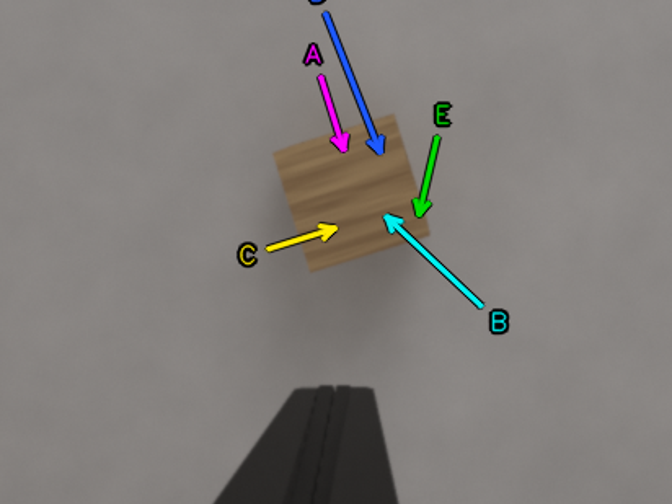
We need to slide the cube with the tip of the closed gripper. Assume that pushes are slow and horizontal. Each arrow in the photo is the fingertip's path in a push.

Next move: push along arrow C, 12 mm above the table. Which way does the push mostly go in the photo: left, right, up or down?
right

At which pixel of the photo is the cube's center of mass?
[355, 187]

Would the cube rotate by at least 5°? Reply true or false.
true
